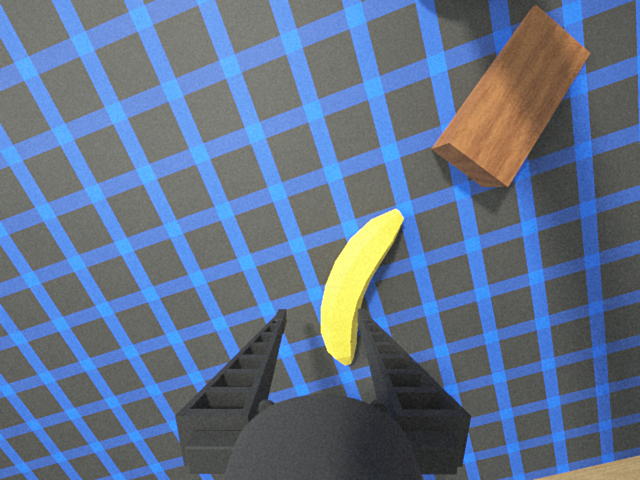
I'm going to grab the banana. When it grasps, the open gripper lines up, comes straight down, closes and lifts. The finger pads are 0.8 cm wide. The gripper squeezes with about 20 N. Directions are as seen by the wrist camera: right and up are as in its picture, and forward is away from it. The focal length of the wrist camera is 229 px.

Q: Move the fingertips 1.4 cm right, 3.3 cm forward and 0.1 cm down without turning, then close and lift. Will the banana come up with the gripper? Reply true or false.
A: true

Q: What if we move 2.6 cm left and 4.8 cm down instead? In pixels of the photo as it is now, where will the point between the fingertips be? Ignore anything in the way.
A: (284, 384)

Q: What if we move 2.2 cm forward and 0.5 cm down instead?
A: (321, 312)
